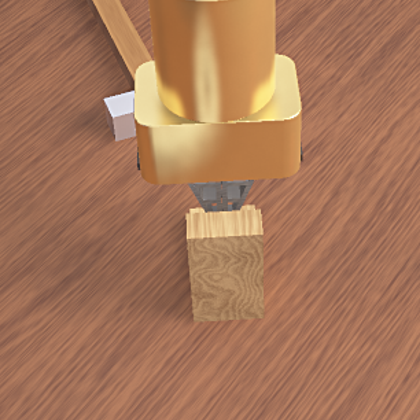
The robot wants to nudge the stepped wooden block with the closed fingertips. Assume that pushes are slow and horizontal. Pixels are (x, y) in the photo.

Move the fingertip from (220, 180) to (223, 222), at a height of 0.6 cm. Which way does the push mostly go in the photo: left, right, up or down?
down

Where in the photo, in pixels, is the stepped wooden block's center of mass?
(225, 261)

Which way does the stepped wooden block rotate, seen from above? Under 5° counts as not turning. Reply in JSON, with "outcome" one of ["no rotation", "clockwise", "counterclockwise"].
{"outcome": "no rotation"}
